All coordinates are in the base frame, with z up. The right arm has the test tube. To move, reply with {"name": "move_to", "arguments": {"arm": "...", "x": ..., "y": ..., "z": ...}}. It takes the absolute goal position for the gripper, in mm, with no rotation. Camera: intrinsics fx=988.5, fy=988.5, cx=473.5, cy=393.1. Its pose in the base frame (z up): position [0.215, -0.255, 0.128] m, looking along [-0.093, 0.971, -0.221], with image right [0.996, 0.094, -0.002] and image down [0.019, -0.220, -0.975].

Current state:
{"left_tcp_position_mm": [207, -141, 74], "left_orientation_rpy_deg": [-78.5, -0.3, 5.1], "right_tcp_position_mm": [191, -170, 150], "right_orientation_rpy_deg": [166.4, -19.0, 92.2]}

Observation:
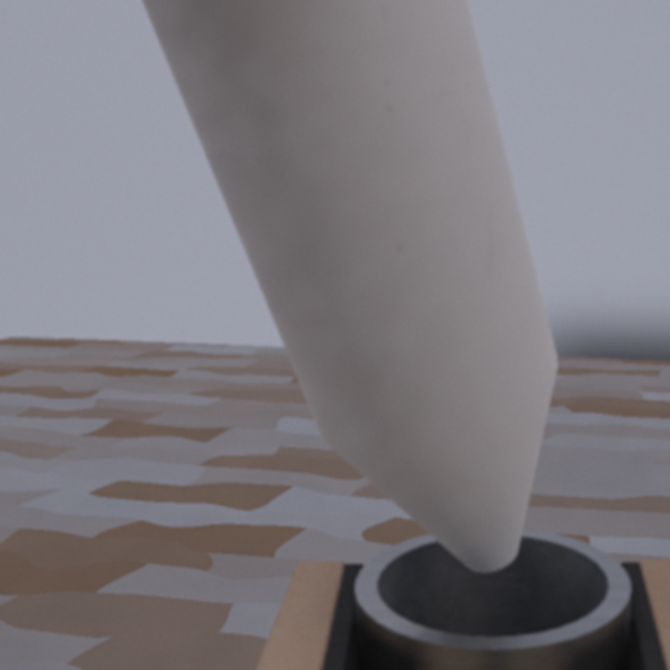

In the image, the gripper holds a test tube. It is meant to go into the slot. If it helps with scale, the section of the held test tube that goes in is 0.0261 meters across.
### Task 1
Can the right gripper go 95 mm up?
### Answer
{"name": "move_to", "arguments": {"arm": "right", "x": 191, "y": -170, "z": 245}}
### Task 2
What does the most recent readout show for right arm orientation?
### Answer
[166.4, -19.0, 92.2]
